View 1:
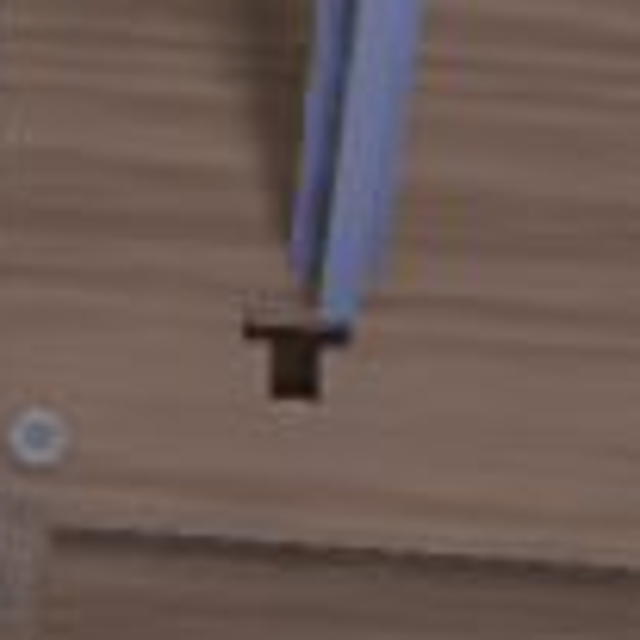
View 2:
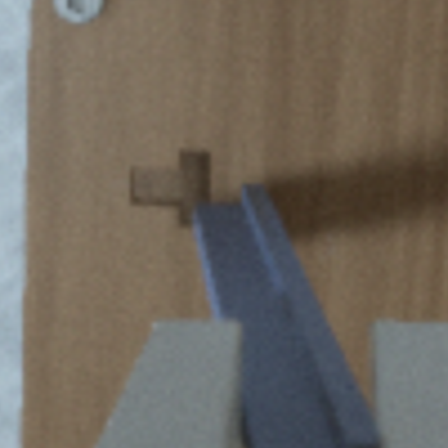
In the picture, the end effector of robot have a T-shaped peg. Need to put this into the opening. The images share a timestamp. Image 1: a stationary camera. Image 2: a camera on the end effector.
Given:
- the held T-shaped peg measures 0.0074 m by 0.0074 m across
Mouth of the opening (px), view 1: (296, 354)
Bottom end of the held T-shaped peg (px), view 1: (334, 284)
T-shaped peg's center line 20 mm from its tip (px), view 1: (357, 118)
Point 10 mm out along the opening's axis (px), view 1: (310, 287)
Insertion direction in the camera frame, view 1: [-0.01, 0.48, 0.88]
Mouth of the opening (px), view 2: (171, 187)
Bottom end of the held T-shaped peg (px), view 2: (228, 217)
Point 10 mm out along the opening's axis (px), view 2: (162, 211)
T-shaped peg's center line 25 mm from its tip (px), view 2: (249, 280)
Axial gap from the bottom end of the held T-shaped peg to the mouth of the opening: 0.7 mm
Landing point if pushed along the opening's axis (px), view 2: (228, 215)
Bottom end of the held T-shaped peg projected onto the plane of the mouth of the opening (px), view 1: (333, 289)
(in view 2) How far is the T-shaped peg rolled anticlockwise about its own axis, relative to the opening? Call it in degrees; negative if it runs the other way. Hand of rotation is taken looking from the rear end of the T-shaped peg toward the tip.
3
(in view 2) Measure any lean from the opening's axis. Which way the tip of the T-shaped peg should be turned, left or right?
It should be turned to the right.
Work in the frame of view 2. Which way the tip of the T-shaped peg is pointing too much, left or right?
It points too much to the left.
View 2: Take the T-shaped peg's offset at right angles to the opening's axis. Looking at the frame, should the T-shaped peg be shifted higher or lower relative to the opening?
Higher
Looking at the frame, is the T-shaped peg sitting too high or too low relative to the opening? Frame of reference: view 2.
Too low
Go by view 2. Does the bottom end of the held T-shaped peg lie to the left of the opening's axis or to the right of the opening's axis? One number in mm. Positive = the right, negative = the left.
6.2
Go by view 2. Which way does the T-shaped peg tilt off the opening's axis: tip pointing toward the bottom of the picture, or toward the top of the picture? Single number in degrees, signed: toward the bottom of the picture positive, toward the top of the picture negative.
1
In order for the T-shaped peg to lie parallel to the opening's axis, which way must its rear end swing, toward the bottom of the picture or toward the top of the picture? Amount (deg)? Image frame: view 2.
1° down
